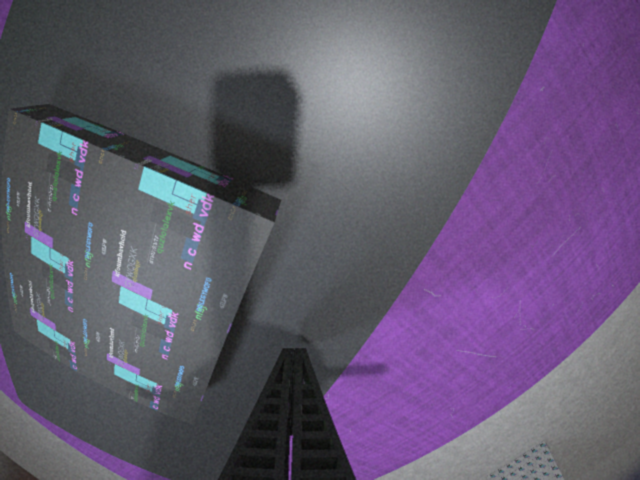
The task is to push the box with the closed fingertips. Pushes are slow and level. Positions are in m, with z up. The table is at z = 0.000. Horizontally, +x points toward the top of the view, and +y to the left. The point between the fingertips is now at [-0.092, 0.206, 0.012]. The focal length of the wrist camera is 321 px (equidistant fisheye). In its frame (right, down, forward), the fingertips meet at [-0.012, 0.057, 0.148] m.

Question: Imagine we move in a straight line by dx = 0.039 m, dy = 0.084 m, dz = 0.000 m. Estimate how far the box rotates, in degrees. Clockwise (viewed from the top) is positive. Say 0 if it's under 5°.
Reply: 0

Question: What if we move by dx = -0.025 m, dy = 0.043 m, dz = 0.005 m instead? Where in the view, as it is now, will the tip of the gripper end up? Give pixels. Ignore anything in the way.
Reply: [217, 393]

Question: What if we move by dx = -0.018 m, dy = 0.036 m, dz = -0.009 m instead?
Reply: [232, 367]

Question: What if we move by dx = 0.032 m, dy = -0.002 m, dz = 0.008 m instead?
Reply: [294, 315]
